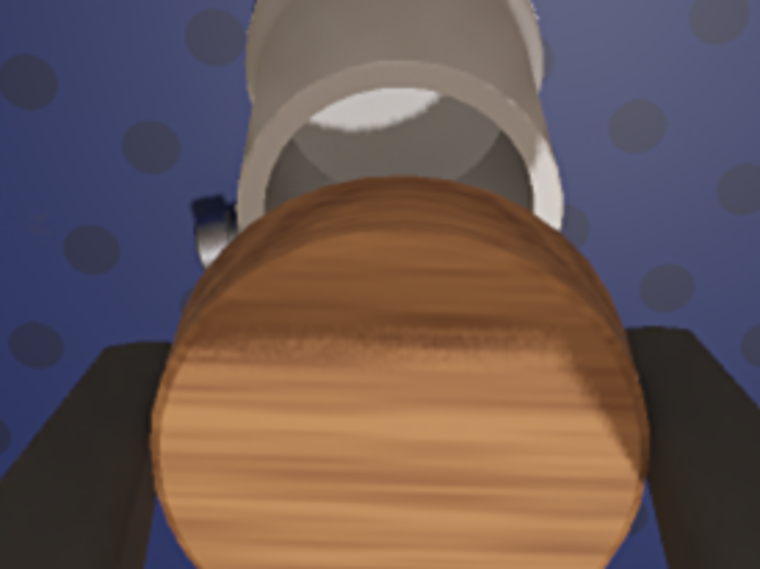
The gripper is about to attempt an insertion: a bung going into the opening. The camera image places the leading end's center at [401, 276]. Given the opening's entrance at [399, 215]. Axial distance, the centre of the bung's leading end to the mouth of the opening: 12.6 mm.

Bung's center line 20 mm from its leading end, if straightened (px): [404, 367]
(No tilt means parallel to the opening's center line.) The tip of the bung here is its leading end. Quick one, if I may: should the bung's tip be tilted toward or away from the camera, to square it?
Toward
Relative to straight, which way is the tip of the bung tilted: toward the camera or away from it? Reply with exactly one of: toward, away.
away
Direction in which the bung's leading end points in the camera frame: [0.01, -0.42, 0.91]
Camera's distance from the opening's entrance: 19.0 cm
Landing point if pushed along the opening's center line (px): [399, 227]
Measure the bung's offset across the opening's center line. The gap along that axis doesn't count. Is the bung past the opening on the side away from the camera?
Yes
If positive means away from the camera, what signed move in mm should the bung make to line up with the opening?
-1.7 mm
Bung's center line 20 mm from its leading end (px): [400, 356]
